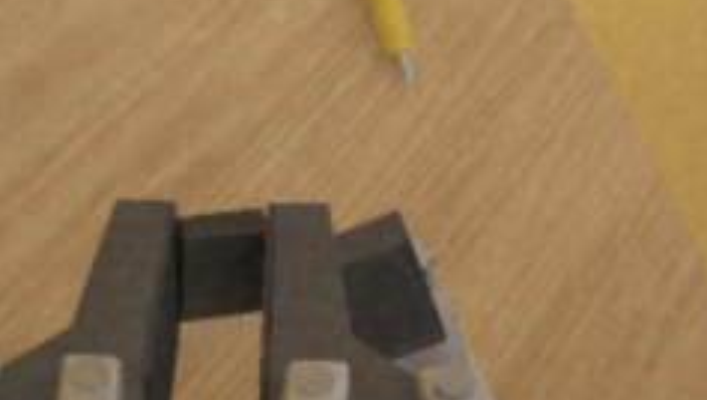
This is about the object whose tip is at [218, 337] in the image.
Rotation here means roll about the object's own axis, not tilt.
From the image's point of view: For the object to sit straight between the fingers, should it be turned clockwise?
yes
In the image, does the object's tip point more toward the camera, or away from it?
away
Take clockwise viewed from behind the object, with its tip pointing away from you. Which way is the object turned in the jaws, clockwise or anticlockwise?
anticlockwise
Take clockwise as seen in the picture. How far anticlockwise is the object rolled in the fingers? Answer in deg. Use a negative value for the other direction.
16
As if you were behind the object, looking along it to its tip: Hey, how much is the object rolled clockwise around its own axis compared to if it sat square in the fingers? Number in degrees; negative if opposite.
-16
